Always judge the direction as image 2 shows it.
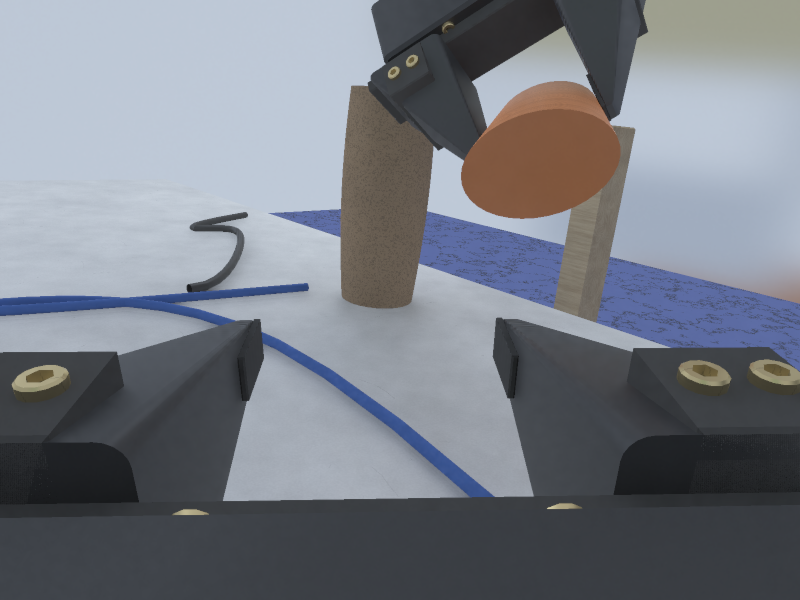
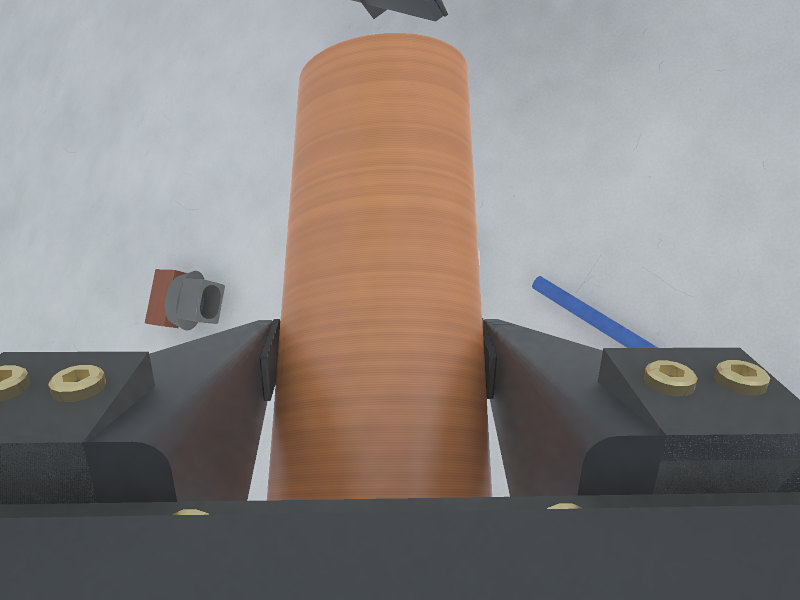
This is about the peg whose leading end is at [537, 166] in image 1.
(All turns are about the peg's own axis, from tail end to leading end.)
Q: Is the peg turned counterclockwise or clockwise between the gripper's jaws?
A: Counterclockwise
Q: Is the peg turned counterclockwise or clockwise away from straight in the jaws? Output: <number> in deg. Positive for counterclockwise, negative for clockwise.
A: 14
